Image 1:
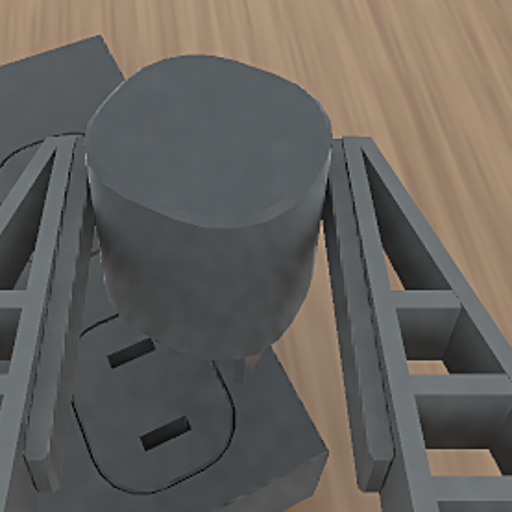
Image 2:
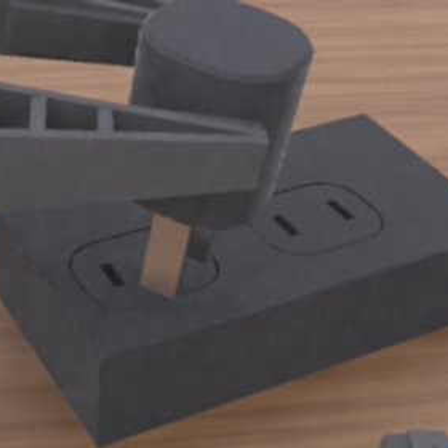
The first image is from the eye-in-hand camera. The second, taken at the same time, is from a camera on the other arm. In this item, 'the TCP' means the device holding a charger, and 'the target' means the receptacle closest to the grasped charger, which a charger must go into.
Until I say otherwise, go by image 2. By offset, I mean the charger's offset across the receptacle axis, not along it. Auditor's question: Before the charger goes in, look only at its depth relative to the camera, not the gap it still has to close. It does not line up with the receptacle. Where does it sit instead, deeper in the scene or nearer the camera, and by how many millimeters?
Nearer the camera, 8.2 mm
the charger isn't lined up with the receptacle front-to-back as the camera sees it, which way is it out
forward, toward the camera
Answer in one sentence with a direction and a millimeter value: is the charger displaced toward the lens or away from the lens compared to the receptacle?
It is displaced 8.2 mm toward the lens.
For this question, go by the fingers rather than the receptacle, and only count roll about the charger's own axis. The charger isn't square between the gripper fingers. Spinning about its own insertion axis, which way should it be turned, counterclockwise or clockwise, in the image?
counterclockwise
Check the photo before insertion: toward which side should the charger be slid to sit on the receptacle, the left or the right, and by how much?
The left, 5.4 mm
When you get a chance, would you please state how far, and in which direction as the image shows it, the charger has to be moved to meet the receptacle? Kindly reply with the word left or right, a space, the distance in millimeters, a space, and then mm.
left 5.4 mm
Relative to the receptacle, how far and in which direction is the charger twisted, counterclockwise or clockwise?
It's twisted 36° counterclockwise.
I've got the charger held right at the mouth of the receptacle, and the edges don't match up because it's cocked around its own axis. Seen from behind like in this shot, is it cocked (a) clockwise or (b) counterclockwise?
b
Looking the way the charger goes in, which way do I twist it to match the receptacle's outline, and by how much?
Clockwise, 36°
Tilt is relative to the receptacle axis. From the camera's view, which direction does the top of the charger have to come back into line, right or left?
Left
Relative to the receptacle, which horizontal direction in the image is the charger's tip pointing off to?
Left
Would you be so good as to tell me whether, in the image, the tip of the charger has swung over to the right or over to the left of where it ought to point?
It has swung 7° over to the left.
